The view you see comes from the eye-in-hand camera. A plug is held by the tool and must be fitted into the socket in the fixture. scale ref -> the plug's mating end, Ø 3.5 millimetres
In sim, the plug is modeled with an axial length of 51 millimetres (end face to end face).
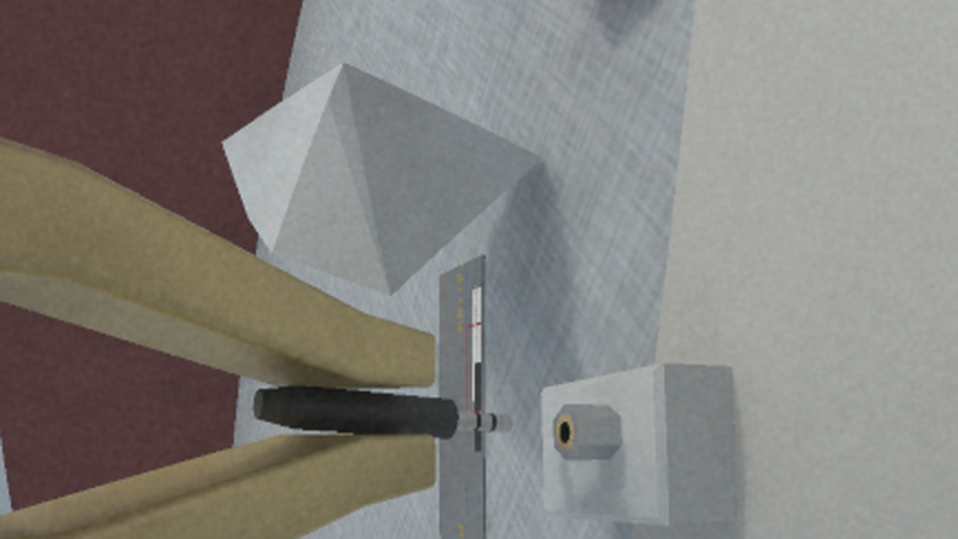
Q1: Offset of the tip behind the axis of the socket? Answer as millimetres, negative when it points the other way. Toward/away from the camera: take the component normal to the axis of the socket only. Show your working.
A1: Tip at (509, 424), socket at (564, 432)
Gap along the axis ≈ 1.9 mm
Pushed straight in, it lands at (518, 424)
Its miss has a component of 46.1 px away from the viewer
Scale that way ≈ 2.52 px/mm
Offset = 46.1 / 2.52 = 18.3 mm
Answer: 18.3

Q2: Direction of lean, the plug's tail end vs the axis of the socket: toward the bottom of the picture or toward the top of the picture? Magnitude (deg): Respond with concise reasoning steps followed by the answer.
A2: Tip at (509, 424)
50 mm back along its center line: (260, 404)
If it were straight, that would be at (248, 424)
The difference has a component of 19.0 px toward the top of the picture
At about 6.0 px/mm, that's 19.0 / 6.0 = 3.2 mm
Its tail end leans asin(3.2 / 50) = 4° that way, so its tip points toward the bottom of the picture
Answer: Up, 4 degrees

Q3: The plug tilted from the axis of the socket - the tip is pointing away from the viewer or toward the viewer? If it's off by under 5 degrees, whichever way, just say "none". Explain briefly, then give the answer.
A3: If it were straight, the plug would be seen about 65° from end-on
It's seen about 55° from end-on
Its tail end leans 65 - 55 = 10° toward the viewer, so its tip points away from the viewer
Answer: Away

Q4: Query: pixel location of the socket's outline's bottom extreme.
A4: (564, 443)

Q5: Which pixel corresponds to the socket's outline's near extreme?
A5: (570, 432)

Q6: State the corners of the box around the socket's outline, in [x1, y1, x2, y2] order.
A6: [559, 421, 570, 443]

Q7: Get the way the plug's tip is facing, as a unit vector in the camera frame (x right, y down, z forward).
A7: [0.78, 0.06, 0.62]
